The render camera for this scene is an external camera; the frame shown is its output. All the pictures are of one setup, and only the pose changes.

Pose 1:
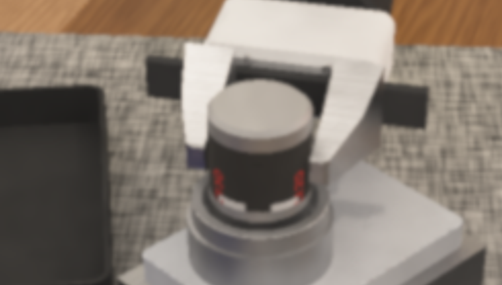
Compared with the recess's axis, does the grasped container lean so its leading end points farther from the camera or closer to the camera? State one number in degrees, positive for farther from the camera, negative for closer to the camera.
0

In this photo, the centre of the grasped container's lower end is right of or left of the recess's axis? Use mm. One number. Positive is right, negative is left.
0.0
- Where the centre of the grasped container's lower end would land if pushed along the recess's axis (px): (260, 196)
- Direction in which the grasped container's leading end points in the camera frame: [-0.03, 0.79, 0.62]

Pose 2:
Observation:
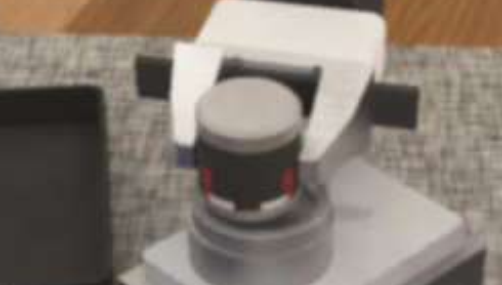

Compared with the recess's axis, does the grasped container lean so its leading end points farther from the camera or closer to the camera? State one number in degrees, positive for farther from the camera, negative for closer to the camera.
2

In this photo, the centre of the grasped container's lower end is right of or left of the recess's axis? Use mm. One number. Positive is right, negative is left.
-4.1
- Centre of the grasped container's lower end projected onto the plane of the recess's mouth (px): (250, 198)
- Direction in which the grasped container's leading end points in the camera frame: [-0.03, 0.77, 0.64]

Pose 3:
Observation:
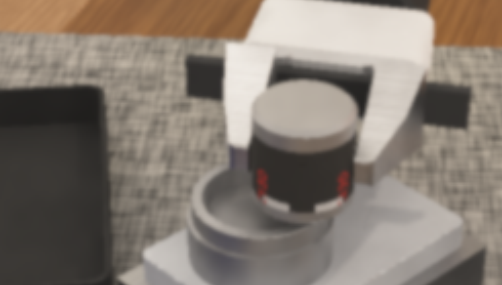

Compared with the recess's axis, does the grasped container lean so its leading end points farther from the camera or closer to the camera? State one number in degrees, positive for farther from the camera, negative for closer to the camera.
-1

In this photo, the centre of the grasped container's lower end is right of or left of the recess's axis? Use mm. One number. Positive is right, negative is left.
16.9
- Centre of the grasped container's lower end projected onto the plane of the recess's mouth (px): (302, 201)
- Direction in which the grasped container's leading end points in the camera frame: [-0.04, 0.79, 0.61]
